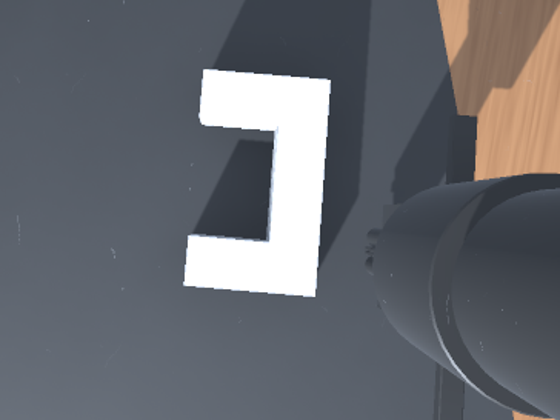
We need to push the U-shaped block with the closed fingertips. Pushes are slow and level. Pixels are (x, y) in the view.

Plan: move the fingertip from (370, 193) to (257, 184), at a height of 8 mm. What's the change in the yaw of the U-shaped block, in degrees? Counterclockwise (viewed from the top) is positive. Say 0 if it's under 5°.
0
